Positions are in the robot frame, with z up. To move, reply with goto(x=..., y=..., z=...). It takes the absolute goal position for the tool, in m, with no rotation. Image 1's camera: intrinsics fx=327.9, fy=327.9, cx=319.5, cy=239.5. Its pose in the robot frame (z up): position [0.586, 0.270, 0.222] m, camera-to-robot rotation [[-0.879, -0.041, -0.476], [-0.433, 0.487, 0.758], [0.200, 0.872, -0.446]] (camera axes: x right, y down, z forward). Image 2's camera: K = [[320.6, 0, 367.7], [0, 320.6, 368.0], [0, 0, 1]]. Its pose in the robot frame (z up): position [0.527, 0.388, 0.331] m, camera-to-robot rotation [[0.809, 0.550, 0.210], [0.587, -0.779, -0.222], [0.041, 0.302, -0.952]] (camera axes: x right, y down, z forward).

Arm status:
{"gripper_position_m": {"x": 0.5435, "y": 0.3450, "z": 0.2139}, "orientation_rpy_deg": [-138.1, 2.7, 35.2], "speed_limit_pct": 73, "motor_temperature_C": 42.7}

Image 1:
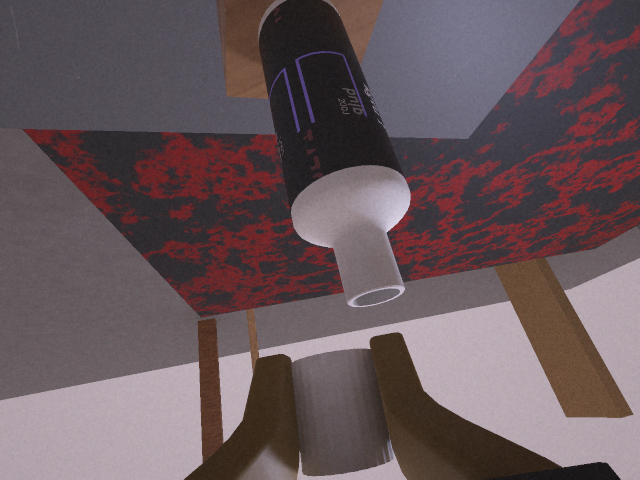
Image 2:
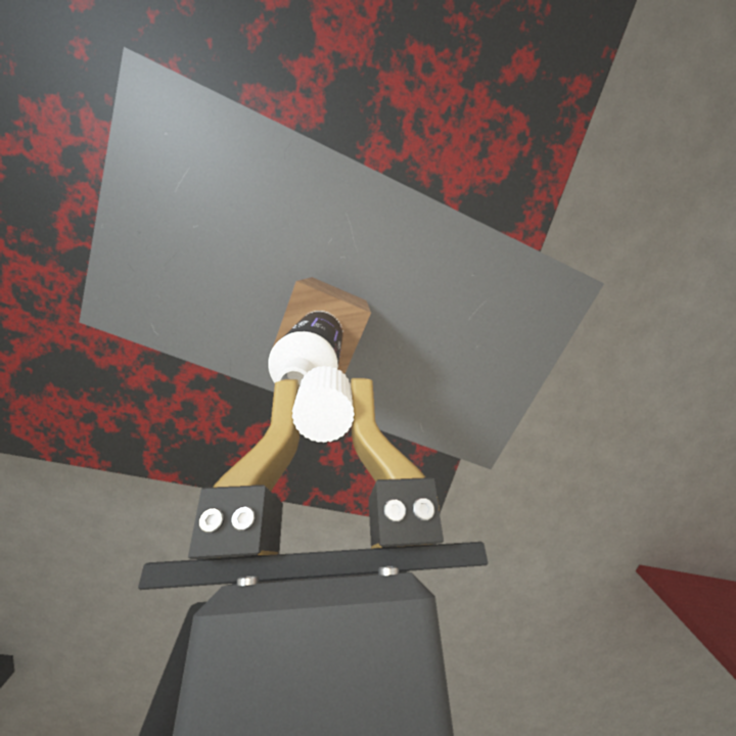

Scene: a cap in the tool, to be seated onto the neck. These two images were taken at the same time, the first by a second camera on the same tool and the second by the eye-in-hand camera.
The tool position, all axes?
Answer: {"x": 0.5435, "y": 0.3450, "z": 0.2139}
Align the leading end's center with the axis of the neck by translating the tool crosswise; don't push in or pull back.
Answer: goto(x=0.5328, y=0.3353, z=0.2139)
